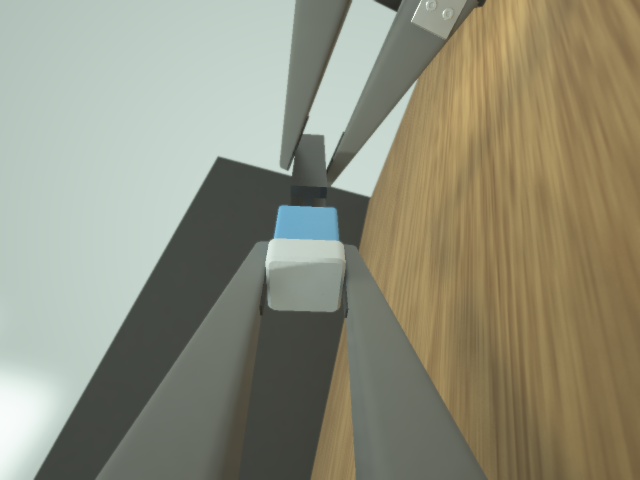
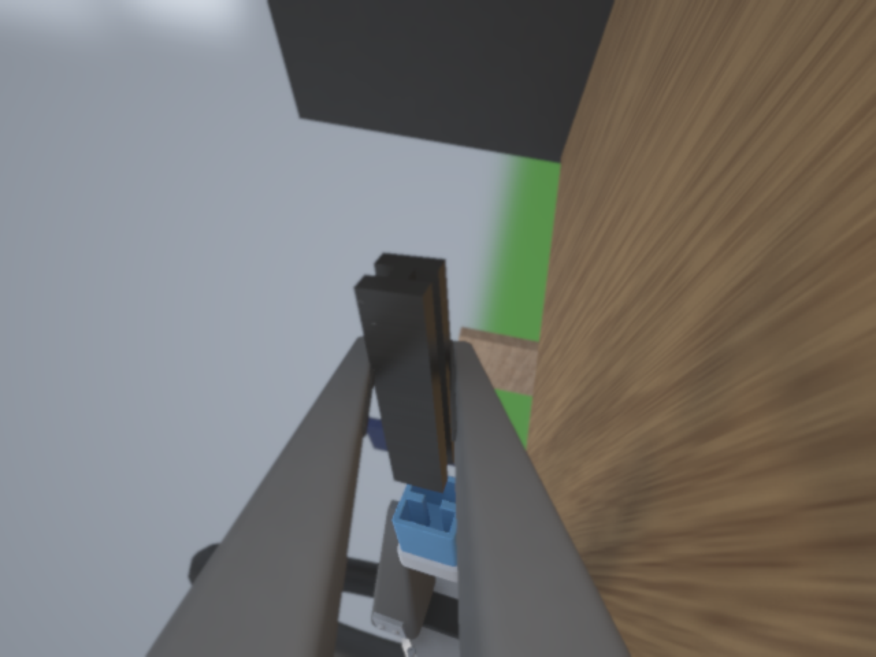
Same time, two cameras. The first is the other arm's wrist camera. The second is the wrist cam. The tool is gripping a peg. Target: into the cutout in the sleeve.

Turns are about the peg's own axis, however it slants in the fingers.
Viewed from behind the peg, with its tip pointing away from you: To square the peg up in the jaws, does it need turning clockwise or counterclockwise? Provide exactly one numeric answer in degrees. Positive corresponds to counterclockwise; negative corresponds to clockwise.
19
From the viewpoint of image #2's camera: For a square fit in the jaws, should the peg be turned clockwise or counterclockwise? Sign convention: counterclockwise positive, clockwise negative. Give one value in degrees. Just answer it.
19
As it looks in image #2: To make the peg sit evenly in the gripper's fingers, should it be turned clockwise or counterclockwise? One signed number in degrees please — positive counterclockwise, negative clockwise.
19
